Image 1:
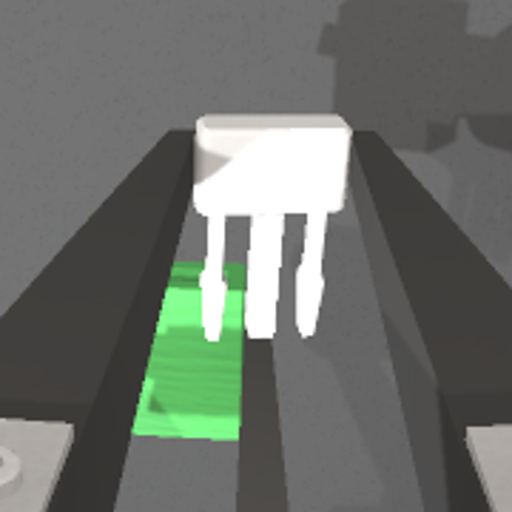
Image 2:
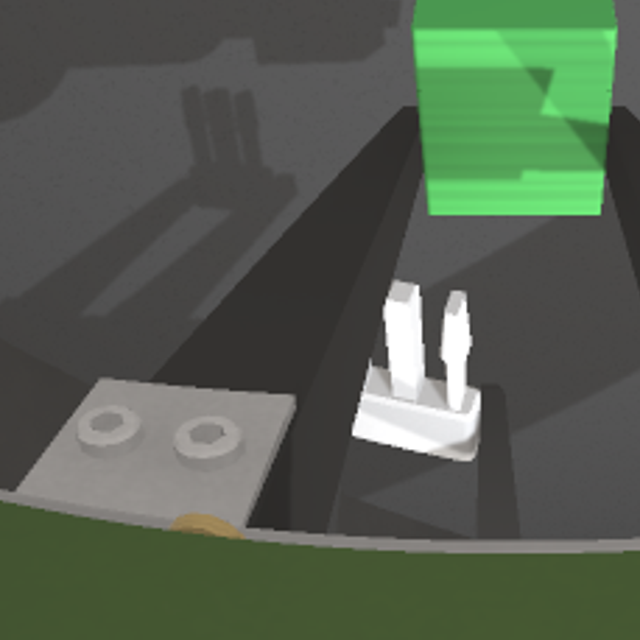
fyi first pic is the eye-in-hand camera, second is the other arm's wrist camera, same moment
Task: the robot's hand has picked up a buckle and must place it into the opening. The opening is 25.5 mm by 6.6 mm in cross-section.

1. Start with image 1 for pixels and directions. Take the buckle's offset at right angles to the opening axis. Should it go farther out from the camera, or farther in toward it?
Farther out from the camera, 26.6 mm.

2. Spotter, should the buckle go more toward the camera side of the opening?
No

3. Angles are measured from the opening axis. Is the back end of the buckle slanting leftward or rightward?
It slants rightward.

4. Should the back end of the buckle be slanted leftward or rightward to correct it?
It should be slanted leftward.

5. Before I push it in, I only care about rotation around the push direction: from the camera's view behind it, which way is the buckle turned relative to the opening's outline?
Counterclockwise

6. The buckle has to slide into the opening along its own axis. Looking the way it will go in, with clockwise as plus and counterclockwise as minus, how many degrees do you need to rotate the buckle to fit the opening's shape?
+12.0°

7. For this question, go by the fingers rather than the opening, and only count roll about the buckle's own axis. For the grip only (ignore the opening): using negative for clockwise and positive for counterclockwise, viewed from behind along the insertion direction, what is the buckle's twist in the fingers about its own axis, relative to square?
11.8°

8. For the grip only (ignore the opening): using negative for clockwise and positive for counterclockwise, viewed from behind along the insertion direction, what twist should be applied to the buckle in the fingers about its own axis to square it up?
-11.8°

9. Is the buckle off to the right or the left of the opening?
It's off to the right.

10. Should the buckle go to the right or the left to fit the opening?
It should go to the left.

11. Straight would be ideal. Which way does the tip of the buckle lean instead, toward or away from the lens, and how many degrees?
Away from the lens, 4.0°
